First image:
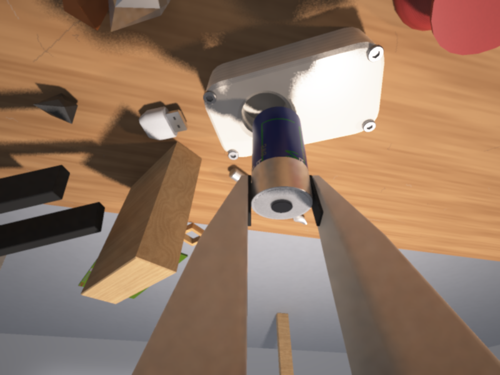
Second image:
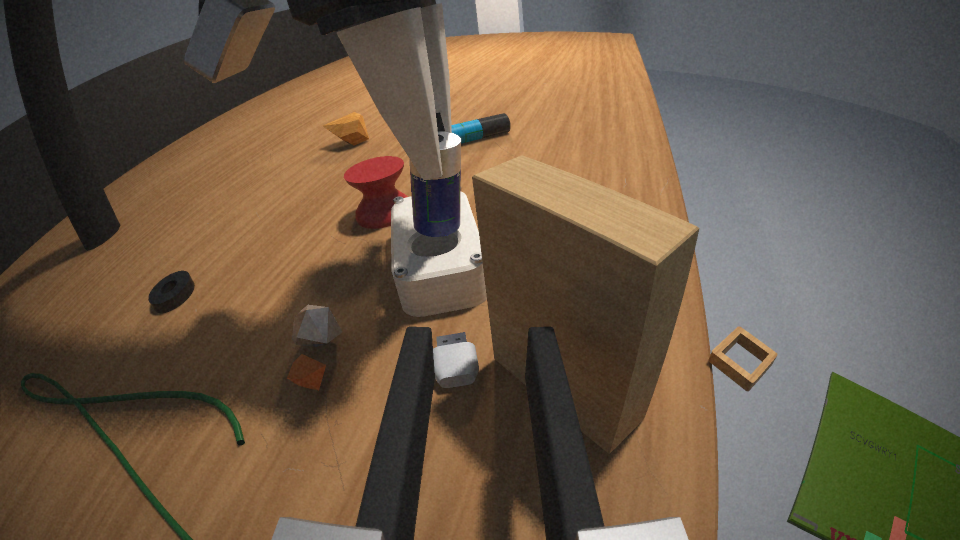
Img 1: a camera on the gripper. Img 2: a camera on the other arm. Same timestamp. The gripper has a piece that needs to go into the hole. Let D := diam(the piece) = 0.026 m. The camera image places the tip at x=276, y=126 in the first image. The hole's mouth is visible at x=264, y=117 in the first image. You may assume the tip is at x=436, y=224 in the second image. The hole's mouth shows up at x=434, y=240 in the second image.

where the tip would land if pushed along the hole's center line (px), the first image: x=275, y=120
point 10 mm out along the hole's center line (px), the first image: x=265, y=127
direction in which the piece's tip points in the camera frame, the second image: [-0.03, 0.78, 0.63]
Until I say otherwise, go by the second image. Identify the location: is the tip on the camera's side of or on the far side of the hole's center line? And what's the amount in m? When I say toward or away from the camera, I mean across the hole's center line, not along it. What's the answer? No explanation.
0.0055 m to the far side
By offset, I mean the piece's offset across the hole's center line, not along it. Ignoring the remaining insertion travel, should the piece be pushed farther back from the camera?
No.
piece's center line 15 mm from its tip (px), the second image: x=436, y=200
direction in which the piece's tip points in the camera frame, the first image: [0.02, -0.81, 0.59]
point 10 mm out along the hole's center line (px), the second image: x=431, y=224
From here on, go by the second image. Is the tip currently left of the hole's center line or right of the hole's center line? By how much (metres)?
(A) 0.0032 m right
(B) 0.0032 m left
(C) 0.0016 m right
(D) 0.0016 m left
A
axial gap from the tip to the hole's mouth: 0.0065 m
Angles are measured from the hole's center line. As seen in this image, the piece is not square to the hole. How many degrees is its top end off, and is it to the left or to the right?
7.3 degrees, to the right
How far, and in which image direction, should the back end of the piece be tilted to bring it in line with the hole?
7.3° to the left
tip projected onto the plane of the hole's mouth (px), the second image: x=438, y=234
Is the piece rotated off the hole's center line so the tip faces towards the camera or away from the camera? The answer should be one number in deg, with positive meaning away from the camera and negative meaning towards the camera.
2.7
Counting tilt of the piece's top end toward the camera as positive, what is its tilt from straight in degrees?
2.7°
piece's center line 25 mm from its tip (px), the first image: x=278, y=161
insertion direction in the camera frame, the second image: [0.10, 0.79, 0.61]
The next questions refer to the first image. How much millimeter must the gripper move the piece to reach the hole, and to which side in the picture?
5.9 mm to the left
